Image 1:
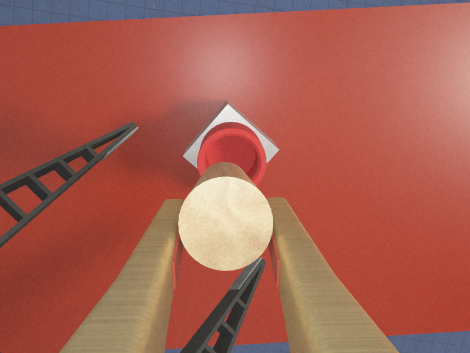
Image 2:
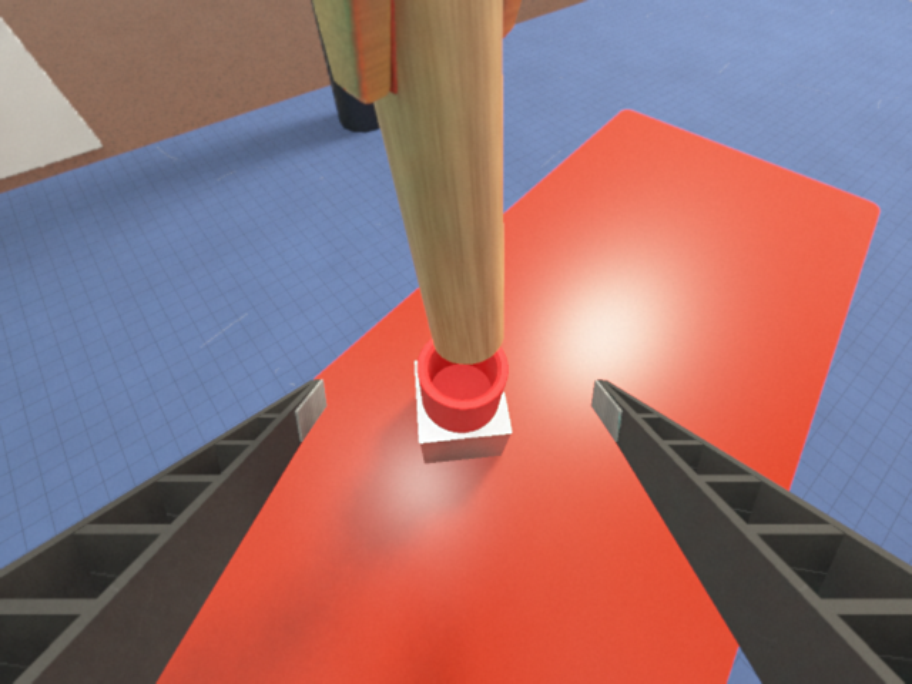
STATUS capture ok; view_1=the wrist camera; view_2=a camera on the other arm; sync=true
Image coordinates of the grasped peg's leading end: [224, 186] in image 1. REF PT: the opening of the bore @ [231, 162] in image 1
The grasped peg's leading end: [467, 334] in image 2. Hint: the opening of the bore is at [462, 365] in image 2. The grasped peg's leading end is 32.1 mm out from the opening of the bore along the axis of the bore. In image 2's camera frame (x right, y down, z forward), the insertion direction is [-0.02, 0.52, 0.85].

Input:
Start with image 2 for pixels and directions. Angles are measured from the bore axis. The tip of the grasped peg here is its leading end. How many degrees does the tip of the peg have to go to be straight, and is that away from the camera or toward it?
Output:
6°, away from the camera
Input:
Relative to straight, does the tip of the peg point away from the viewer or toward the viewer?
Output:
toward
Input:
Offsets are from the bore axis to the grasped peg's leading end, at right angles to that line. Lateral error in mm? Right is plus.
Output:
0.9 mm
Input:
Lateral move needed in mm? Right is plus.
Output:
-0.9 mm
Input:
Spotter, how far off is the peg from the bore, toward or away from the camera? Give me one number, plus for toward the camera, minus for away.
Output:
+6.2 mm
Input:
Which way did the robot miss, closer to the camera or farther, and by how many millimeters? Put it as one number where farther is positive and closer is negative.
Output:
-6.2 mm
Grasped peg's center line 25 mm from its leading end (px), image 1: [224, 191]
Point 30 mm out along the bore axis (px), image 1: [233, 175]
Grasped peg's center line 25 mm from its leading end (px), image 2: [460, 275]
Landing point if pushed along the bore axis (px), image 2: [464, 379]
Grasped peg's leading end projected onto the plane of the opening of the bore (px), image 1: [223, 171]
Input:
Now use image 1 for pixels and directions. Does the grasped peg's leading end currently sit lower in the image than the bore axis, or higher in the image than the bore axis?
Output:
Lower
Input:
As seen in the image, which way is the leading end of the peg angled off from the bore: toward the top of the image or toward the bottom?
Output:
bottom
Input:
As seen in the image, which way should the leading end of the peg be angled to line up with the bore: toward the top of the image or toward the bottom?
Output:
top
